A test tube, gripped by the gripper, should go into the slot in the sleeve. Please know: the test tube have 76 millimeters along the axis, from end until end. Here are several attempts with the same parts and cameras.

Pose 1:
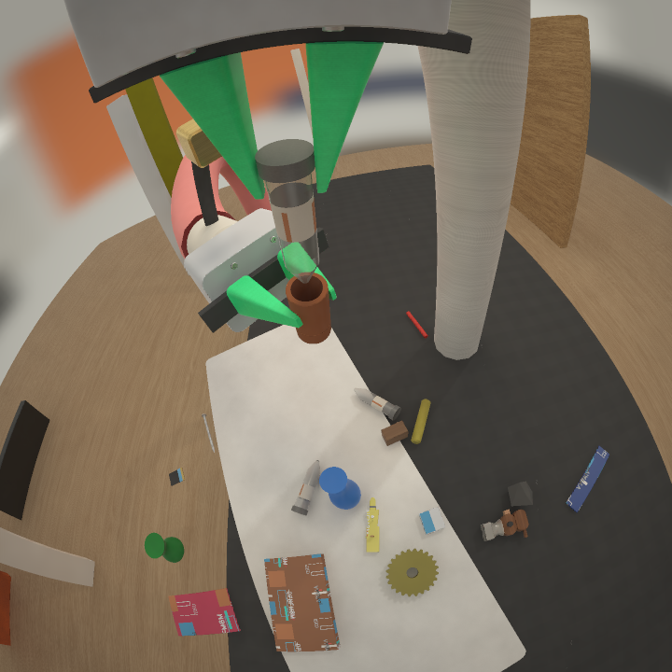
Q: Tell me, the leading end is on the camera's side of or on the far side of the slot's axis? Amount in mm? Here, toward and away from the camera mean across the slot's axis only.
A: 0.0 mm
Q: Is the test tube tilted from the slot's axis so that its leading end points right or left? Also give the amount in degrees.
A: 0 deg
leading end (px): (305, 280)

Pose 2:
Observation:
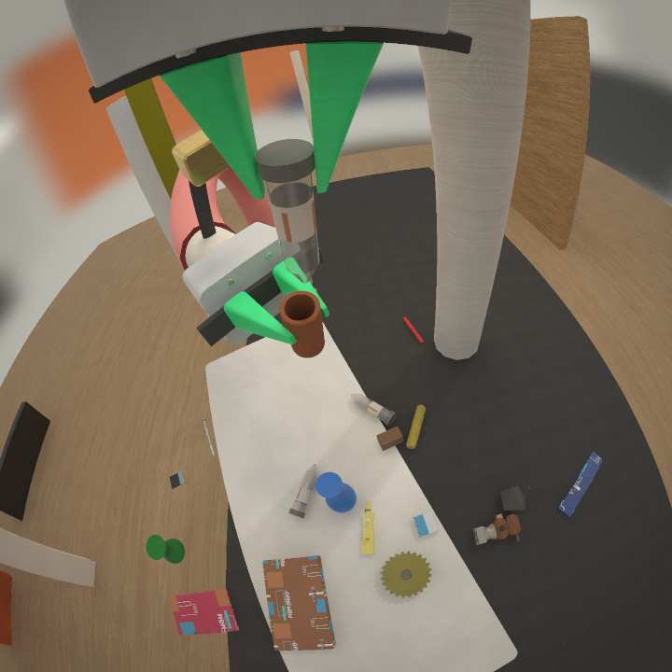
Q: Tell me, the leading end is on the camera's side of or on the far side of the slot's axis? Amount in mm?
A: far side, 4.2 mm
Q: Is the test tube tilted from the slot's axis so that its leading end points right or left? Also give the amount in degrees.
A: 0 deg
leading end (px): (305, 280)

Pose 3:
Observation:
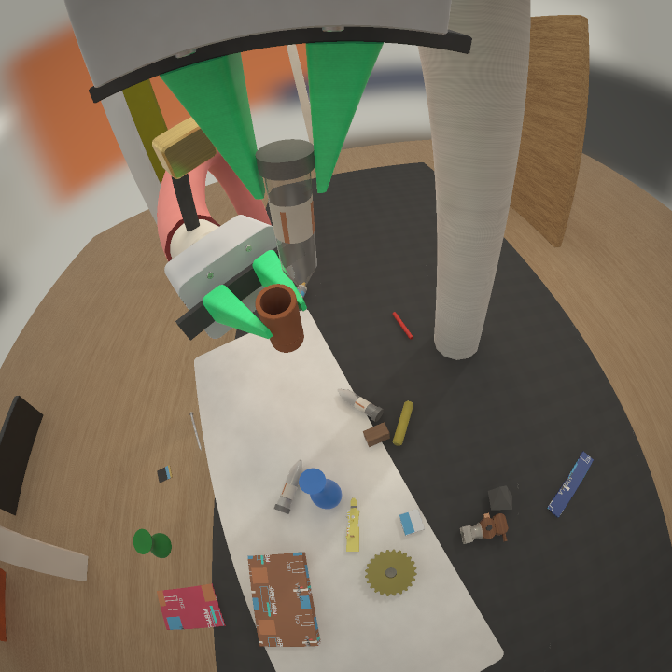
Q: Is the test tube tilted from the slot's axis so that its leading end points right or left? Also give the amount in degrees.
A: left, 1 deg
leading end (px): (302, 285)

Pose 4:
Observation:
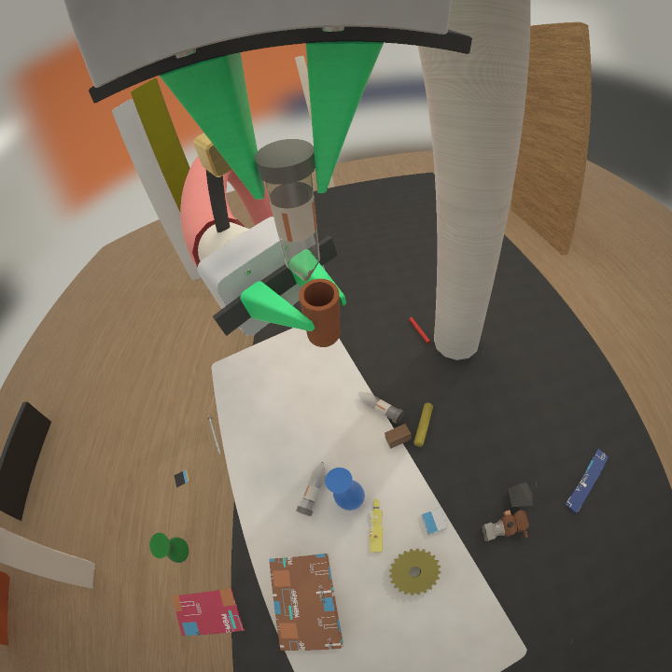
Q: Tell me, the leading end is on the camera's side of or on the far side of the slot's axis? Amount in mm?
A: camera's side, 1.2 mm
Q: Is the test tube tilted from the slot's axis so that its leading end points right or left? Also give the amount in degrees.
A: 0 deg
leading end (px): (305, 277)

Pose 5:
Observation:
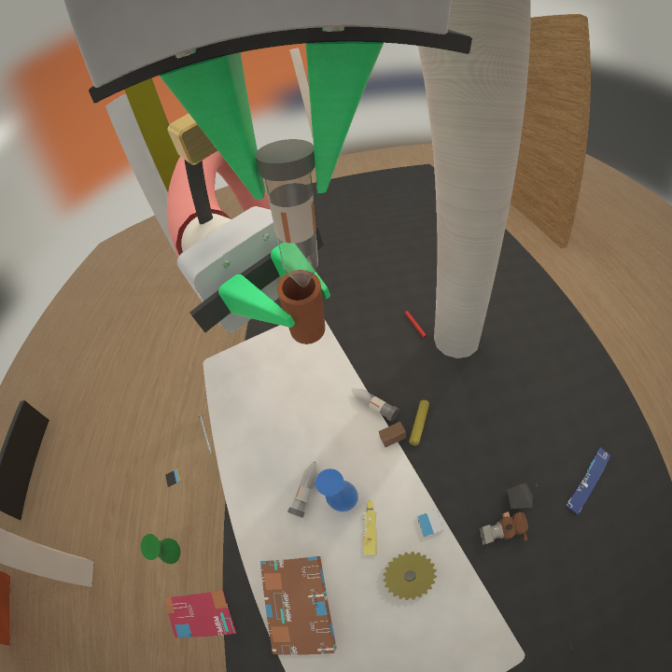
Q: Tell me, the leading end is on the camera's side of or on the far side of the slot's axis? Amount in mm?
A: camera's side, 1.1 mm
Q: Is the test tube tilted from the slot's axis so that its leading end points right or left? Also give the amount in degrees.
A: left, 1 deg
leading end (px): (303, 284)

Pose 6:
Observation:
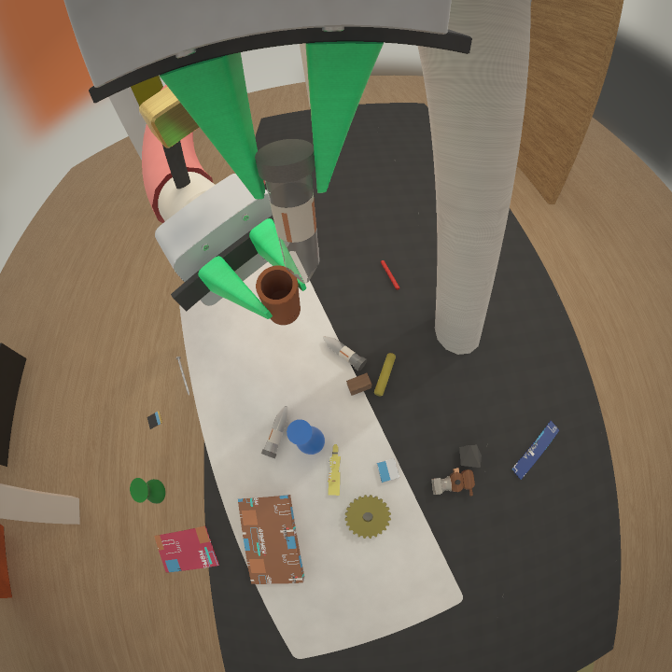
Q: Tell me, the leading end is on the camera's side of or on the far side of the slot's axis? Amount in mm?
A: camera's side, 3.5 mm
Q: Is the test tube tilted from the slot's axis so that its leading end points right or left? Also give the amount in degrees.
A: right, 3 deg
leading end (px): (305, 280)

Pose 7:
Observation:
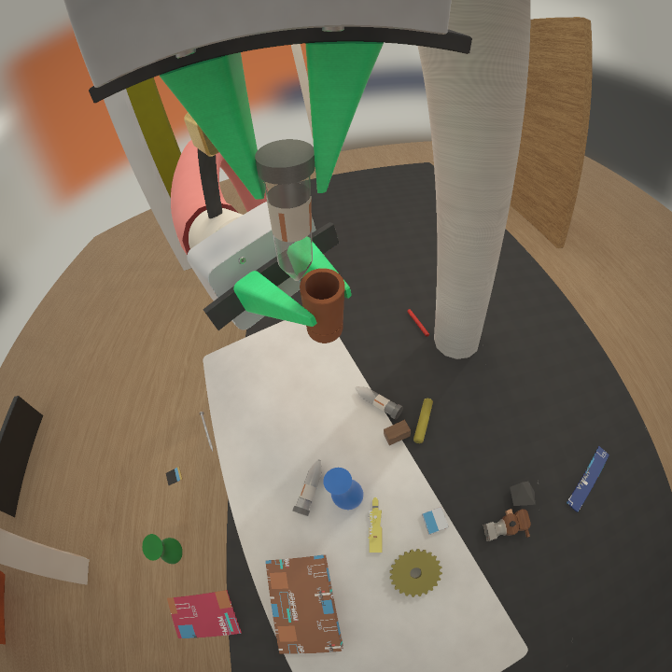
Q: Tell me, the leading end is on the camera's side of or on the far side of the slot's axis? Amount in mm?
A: far side, 6.8 mm
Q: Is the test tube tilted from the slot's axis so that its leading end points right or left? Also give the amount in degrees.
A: left, 2 deg
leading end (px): (297, 277)

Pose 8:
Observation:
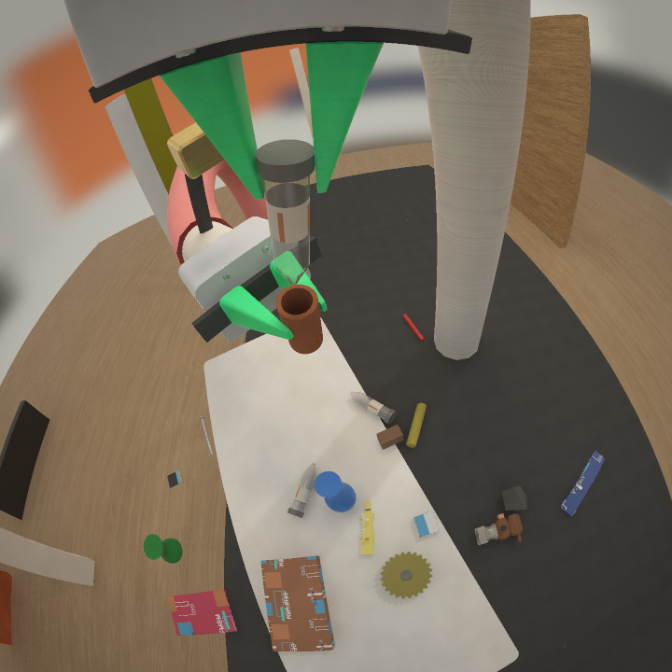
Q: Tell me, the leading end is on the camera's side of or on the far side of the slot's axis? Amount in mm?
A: far side, 4.7 mm
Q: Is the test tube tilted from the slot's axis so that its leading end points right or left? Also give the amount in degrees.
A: left, 5 deg
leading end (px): (293, 281)
